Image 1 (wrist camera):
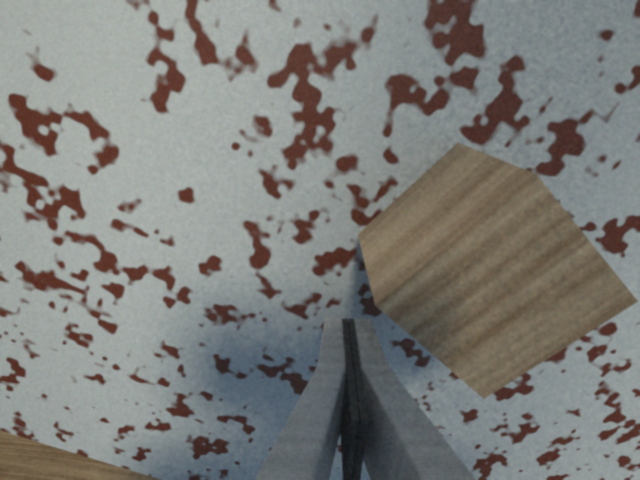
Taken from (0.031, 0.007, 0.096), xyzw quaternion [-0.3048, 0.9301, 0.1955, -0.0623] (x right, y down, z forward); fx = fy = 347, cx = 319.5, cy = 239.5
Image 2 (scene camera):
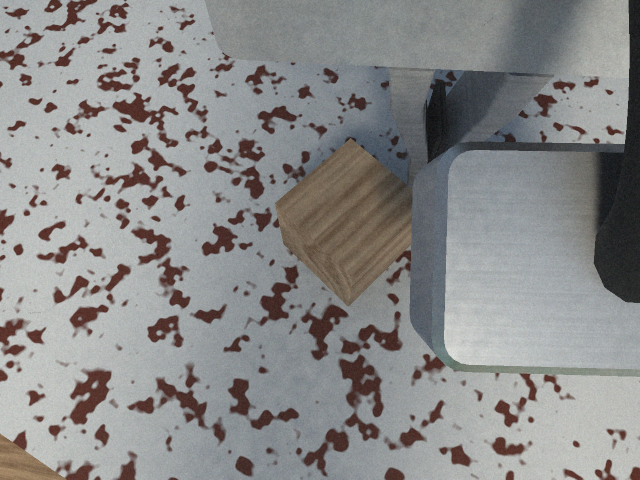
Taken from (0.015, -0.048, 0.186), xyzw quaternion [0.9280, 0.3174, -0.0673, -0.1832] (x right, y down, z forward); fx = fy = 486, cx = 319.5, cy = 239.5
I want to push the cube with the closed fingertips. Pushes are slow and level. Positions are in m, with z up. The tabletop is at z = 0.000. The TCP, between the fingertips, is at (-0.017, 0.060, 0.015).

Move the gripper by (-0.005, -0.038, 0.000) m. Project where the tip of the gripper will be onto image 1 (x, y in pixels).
(450, 268)

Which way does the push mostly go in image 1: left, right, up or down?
right

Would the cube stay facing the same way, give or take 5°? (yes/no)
yes

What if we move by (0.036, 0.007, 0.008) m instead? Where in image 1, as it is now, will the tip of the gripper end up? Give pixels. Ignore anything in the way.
(220, 326)
